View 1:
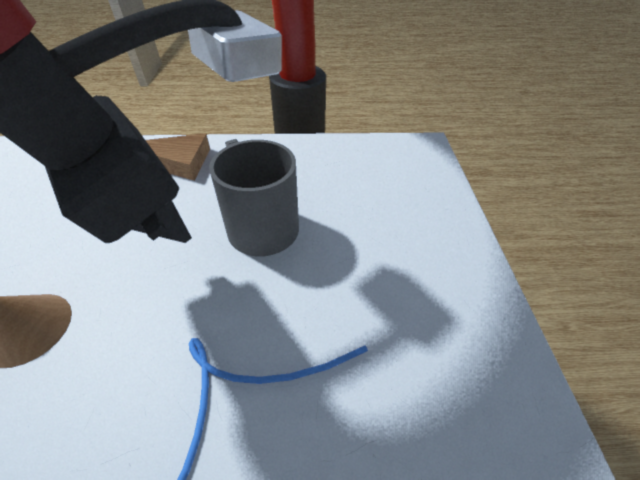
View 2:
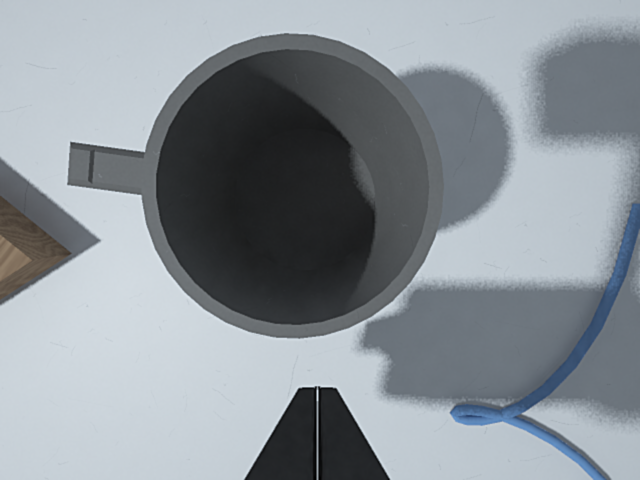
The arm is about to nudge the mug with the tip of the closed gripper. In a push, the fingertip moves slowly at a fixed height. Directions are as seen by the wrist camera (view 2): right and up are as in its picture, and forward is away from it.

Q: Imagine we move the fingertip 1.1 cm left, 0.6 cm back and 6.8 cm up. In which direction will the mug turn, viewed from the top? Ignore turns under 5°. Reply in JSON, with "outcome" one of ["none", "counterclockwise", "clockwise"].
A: {"outcome": "none"}
